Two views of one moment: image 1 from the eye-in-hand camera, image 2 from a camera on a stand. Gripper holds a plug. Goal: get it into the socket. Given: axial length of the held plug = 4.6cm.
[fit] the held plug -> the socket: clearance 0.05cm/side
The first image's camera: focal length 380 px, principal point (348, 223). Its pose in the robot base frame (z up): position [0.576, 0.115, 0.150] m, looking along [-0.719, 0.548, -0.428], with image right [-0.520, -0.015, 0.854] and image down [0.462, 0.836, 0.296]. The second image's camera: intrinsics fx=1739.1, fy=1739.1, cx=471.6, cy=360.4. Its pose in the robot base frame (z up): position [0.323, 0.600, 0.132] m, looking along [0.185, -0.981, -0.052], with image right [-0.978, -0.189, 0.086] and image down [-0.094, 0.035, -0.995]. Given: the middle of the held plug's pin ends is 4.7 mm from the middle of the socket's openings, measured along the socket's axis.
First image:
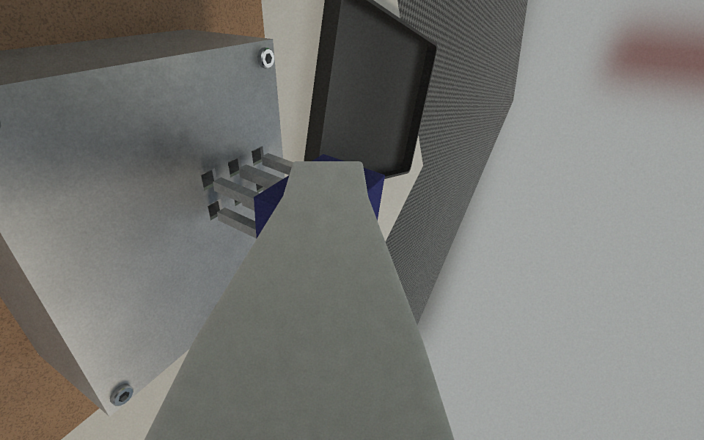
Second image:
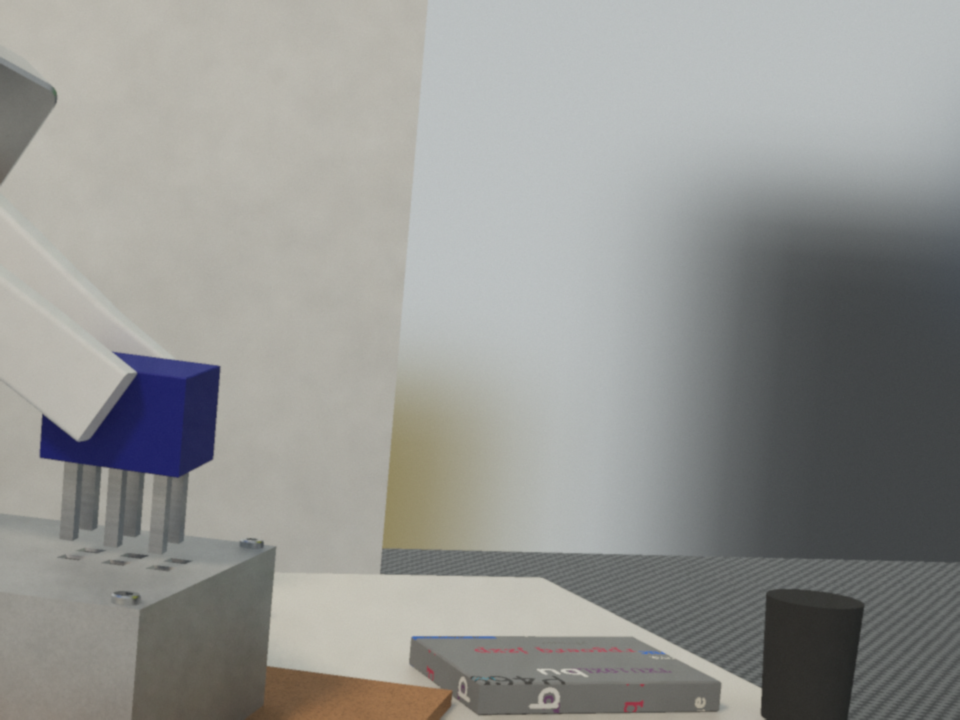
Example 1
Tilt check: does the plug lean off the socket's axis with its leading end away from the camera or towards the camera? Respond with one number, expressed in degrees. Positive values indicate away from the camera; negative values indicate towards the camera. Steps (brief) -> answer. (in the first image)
Leading end at (244, 185)
10 mm back along its center line: (265, 194)
If it were straight, that would be at (265, 192)
The difference has a component of 1.4 px away from the camera
At about 1.81 px/mm, that's 1.4 / 1.81 = 0.8 mm
Its back end leans asin(0.8 / 10) = 5° that way, so its leading end points towards the camera
=> -5

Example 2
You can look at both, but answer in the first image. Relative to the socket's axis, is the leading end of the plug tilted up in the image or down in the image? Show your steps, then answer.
Leading end at (244, 185)
10 mm back along its center line: (265, 194)
If it were straight, that would be at (265, 192)
The difference has a component of 1.5 px down in the image
At about 2.83 px/mm, that's 1.5 / 2.83 = 0.5 mm
Its back end leans asin(0.5 / 10) = 3° that way, so its leading end points up in the image
=> Up

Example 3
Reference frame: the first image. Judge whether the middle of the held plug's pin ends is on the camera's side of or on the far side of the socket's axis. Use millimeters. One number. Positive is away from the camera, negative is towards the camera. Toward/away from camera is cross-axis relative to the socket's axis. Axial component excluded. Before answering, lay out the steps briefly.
The first image: leading end at (244, 185), socket at (237, 181)
The second image: leading end at (122, 540), socket at (125, 559)
Let g be the gap along the axis, d the offset away from the first image's camera, and s the offset downward in the first image
s ≈ 0.5 mm
In the first image it looks 2.6 mm out along the axis: 0.74 g + 0.68 d = 2.6
In the second image it looks 4.8 mm out along the axis: 0.98 g - 0.15 d - 0.09 s = 4.8
Solving: g = 4.7 mm, d = -1.3 mm
=> -1.3

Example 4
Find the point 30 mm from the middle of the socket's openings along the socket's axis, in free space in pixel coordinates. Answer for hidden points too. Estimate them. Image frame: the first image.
(302, 203)

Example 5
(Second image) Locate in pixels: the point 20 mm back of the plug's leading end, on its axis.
(127, 464)

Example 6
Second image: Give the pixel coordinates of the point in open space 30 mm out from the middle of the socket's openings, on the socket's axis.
(134, 443)

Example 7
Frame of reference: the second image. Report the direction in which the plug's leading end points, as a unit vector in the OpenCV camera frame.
[-0.10, 0.98, 0.14]

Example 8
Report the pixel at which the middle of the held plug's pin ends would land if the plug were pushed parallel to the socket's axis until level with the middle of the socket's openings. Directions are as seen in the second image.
(120, 558)

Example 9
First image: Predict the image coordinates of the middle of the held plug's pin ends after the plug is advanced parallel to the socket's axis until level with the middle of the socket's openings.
(234, 182)

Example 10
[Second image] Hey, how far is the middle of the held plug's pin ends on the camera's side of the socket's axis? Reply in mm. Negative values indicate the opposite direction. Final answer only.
-0.9
